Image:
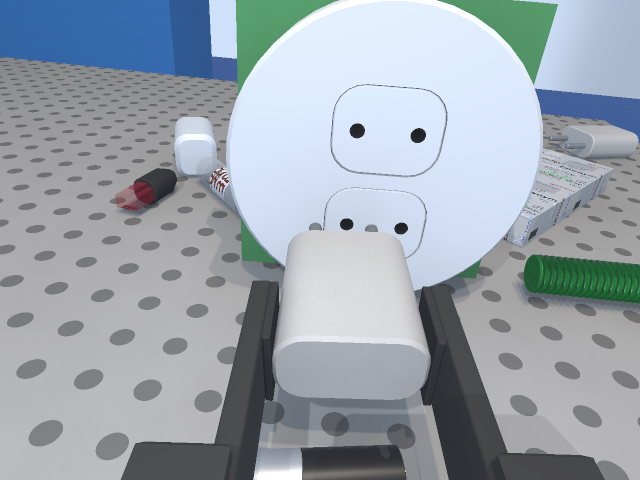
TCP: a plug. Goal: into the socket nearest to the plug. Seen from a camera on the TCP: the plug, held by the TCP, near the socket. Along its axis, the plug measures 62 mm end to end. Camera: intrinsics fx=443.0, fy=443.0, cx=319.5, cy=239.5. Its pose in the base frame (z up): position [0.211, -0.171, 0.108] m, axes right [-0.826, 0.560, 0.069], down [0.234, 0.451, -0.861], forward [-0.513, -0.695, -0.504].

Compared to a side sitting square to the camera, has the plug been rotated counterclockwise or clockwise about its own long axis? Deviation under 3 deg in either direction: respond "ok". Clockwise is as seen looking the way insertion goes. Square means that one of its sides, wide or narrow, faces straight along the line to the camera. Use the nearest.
clockwise

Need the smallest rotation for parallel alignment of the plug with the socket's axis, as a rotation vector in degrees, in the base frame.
[2, -1, -1]

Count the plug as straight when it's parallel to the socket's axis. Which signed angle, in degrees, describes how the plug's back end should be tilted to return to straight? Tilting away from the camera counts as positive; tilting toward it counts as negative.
-2°

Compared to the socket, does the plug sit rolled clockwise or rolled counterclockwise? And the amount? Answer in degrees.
counterclockwise, 2 deg

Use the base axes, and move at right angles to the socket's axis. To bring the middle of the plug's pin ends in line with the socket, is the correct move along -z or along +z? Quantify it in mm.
0 mm

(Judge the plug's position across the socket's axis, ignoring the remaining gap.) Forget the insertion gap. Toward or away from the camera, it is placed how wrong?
Too much toward the camera

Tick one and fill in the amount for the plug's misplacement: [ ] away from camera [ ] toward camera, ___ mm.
Toward camera, 2 mm
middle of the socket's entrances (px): (373, 226)
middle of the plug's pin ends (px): (343, 228)
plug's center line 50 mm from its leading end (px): (348, 333)
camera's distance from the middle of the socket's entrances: 15.5 cm
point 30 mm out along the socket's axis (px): (381, 275)
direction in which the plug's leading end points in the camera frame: [0.02, -0.54, 0.84]
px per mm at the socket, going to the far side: 2.5
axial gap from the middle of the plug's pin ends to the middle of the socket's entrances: 3 mm
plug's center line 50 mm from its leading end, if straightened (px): (345, 326)
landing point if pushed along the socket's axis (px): (343, 223)
